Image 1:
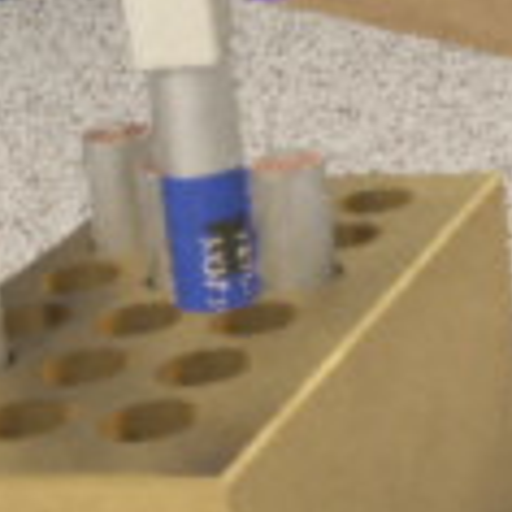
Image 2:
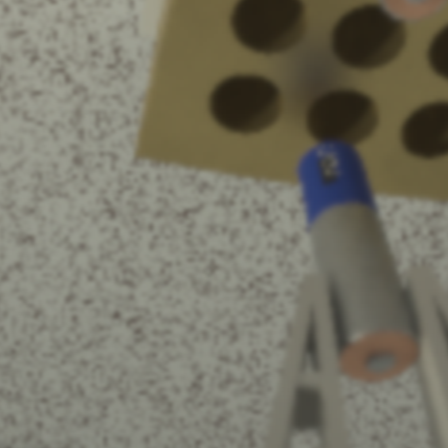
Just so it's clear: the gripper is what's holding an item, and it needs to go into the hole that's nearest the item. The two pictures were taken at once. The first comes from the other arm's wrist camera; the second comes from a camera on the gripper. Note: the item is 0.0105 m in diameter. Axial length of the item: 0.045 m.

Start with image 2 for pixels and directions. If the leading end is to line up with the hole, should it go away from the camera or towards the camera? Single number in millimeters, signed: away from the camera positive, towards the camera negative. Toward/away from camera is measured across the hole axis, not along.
-2.7
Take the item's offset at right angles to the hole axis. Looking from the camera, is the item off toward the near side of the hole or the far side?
Far side
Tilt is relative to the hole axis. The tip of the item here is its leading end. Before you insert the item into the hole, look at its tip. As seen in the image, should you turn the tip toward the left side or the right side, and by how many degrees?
The right side, 2 degrees
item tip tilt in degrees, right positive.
-2
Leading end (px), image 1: (218,300)
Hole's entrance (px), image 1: (205,366)
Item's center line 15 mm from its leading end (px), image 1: (203,182)
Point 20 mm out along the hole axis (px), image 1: (185,214)
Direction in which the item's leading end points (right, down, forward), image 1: [0.09, 0.98, 0.16]
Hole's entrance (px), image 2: (342,119)
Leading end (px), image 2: (330,166)
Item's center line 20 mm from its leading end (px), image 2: (349,242)
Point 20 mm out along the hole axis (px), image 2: (357,187)
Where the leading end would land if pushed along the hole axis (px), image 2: (324,135)
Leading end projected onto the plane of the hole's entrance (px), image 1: (227,373)
